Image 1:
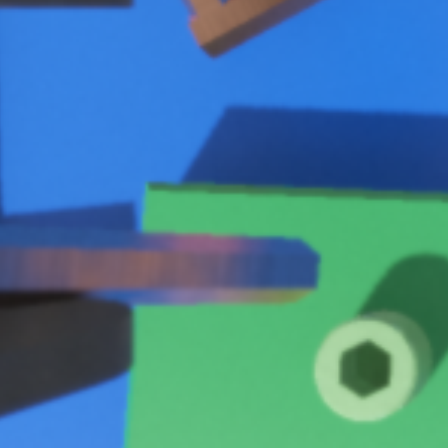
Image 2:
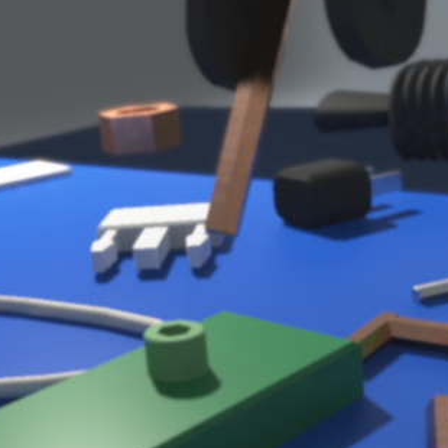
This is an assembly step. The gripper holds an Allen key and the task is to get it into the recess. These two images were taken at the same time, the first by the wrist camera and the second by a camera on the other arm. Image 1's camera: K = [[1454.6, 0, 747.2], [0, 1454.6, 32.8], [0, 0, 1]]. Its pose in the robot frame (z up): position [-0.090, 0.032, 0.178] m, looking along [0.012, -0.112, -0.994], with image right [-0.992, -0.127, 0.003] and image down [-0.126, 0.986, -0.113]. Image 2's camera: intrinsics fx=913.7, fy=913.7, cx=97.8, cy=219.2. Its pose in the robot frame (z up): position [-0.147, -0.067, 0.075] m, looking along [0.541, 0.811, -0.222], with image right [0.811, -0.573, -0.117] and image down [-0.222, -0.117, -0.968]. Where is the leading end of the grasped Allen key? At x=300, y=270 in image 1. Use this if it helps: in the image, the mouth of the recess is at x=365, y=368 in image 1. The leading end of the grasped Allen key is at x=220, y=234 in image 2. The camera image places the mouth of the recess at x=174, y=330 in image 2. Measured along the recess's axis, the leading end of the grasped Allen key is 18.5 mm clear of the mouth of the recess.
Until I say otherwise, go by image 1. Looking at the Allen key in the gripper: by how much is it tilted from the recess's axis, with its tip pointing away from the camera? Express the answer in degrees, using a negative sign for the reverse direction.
-23
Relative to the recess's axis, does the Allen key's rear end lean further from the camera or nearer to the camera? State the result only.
further
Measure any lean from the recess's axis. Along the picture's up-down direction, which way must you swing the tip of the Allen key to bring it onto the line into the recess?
Upward
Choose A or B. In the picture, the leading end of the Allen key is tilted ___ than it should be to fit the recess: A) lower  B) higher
A
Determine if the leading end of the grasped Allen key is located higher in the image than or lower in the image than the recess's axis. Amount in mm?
11 mm higher
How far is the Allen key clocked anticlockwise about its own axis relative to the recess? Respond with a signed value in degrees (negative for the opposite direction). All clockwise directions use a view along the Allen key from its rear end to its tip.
0
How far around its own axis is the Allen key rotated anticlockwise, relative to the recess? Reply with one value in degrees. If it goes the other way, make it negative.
0
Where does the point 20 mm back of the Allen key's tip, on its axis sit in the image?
x=133, y=268
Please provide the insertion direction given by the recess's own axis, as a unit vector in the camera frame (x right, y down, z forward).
[0.00, 0.11, 0.99]
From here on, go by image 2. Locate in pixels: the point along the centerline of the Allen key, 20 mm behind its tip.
x=248, y=118
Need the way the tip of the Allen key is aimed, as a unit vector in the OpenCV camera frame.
[-0.24, 0.97, -0.03]
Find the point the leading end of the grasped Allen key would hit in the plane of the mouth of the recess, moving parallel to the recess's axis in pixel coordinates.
x=230, y=338
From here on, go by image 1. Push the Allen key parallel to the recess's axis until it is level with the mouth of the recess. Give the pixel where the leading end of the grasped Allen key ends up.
x=351, y=261
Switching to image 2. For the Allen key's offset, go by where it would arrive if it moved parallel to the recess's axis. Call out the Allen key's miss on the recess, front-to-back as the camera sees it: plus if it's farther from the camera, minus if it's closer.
-6 mm
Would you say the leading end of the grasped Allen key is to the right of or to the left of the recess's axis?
right
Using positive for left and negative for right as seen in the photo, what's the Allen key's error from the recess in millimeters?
-10 mm
